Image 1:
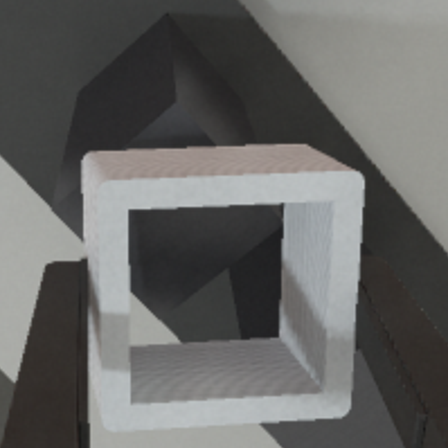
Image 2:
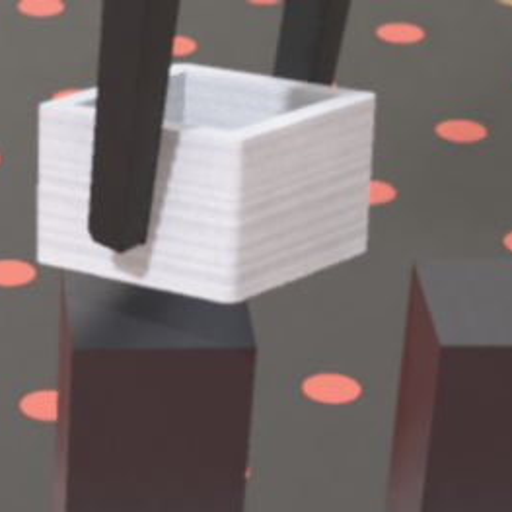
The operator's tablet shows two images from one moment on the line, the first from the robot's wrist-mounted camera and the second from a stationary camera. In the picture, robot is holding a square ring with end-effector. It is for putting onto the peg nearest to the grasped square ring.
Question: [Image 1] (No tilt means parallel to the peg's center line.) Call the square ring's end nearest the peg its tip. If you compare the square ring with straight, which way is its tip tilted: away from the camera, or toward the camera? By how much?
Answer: Away from the camera, 7 degrees

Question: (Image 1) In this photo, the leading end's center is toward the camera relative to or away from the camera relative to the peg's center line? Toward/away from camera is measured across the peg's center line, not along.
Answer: away

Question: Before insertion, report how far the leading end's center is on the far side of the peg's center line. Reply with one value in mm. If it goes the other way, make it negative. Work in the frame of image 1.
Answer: 4

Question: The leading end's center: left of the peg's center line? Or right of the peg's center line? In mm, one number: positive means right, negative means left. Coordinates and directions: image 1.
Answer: 3

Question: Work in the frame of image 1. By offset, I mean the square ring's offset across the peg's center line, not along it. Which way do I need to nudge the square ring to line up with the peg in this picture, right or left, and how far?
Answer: Left, 3 mm
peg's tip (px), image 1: [167, 216]
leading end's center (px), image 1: [196, 259]
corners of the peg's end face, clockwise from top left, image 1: [50, 209], [177, 101], [284, 223], [159, 321]
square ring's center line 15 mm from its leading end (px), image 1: [220, 292]
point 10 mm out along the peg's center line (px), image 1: [169, 244]
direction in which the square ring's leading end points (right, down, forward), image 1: [-0.10, -0.31, 0.95]
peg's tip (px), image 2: [156, 304]
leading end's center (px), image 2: [201, 256]
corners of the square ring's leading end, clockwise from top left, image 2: [32, 262], [174, 212], [370, 251], [231, 305]
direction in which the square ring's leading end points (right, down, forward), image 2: [0.03, 0.91, 0.41]
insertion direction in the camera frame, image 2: [0.03, 0.81, 0.58]
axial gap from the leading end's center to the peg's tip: 6 mm
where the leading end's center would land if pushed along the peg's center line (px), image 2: [198, 302]
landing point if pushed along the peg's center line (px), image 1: [194, 241]
